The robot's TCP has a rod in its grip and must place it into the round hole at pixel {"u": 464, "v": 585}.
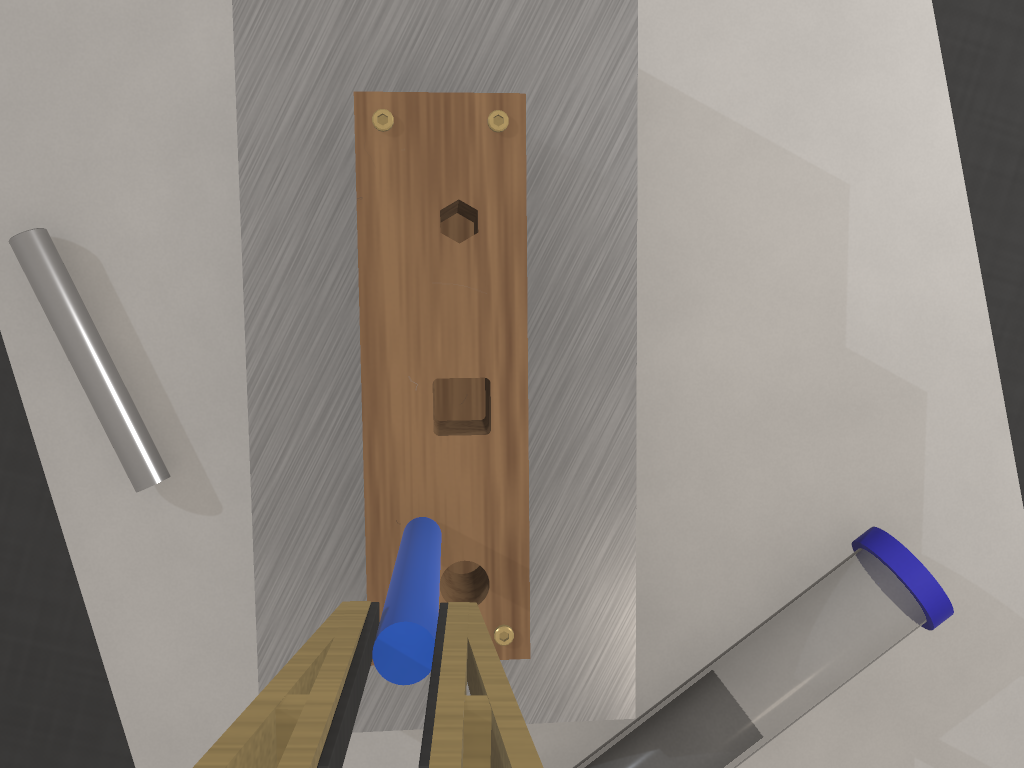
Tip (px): (422, 535)
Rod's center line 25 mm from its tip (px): (417, 566)
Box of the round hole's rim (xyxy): [439, 560, 489, 609]
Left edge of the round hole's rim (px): (439, 585)
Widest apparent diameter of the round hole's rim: 50 px
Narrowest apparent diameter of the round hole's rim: 48 px
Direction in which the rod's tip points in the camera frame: [-0.08, -0.03, 1.00]
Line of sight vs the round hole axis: 19°
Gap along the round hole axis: 2 mm
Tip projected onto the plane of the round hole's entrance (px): (422, 533)
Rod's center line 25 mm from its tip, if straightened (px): (418, 575)

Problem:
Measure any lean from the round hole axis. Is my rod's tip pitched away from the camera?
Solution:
Yes.

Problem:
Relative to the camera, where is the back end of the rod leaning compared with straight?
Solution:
Toward the camera

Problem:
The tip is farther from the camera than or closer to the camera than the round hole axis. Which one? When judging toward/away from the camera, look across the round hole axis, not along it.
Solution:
Closer

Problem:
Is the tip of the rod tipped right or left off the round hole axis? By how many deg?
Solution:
0°

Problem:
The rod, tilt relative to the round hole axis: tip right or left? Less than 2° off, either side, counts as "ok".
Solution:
ok
